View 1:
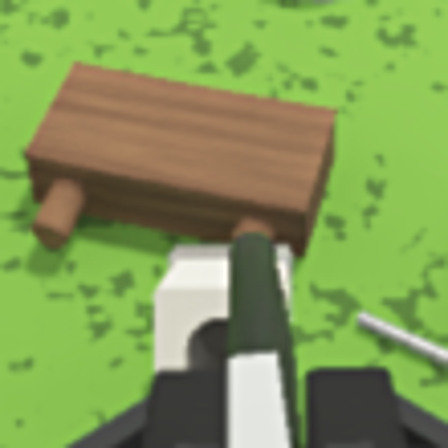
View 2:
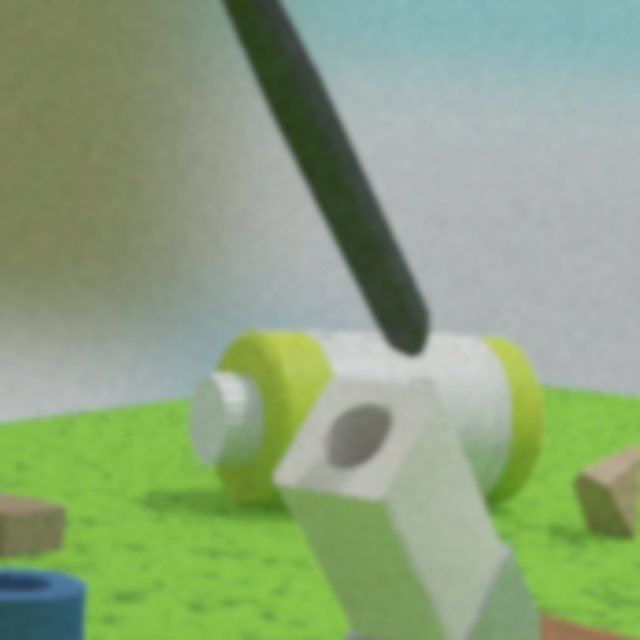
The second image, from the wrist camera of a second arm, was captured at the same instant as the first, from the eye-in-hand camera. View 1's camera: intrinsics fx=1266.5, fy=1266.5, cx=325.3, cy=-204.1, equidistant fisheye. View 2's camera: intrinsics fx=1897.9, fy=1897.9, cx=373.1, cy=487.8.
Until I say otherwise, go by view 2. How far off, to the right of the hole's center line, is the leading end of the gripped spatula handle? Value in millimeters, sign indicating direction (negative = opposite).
13.4

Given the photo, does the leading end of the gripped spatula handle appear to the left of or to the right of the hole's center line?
right

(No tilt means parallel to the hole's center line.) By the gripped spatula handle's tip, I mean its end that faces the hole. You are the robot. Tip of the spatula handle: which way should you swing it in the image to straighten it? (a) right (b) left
b

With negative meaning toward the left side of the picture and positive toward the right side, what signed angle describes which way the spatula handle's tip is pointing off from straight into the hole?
+3°

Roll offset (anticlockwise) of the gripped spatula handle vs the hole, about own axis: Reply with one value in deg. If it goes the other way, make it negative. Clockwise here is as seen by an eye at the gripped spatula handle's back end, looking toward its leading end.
6

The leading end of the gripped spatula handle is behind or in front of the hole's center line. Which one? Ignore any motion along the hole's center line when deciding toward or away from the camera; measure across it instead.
behind

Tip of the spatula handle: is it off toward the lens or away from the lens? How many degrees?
Away from the lens, 5°

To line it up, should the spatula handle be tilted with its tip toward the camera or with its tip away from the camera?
Tilt it 5° with its tip toward the camera.
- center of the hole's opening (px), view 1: (222, 361)
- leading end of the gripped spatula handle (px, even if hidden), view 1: (253, 258)
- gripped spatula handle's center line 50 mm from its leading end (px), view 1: (262, 356)
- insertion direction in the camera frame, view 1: [-0.04, 0.27, 0.96]
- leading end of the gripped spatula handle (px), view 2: (415, 344)
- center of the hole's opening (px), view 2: (356, 435)
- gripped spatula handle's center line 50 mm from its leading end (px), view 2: (300, 103)
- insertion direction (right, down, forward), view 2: [0.30, 0.64, 0.71]
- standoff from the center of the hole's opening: 4.3 mm
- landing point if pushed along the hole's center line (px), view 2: (424, 364)
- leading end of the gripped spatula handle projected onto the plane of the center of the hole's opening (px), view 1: (253, 255)

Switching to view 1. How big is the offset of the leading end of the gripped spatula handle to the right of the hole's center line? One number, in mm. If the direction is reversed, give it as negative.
4.3

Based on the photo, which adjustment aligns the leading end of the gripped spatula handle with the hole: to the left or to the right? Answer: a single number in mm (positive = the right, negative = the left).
-4.3

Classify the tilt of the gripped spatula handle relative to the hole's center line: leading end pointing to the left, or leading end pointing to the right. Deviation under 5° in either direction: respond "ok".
ok

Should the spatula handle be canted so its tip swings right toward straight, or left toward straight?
Right
